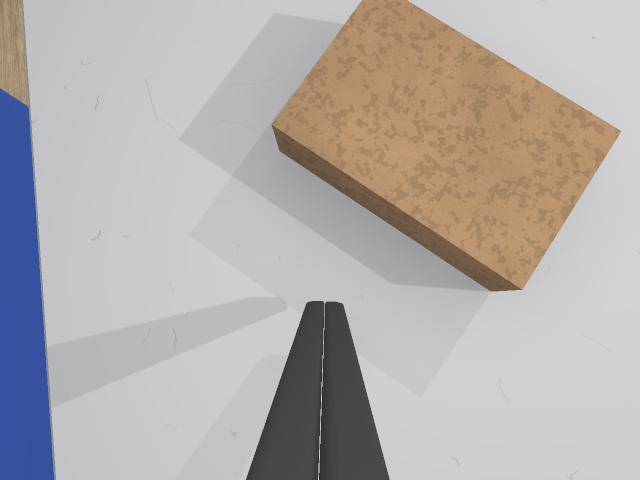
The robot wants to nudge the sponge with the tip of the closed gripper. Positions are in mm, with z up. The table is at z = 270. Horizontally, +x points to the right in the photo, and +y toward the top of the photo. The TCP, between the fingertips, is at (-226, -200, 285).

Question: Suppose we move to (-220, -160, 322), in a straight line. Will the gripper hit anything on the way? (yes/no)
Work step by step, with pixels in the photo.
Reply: Path of the gripper's tip: (324, 305) to (345, 175)
Height above the table: 15 mm to 52 mm
Nothing is in the way.
Answer: no
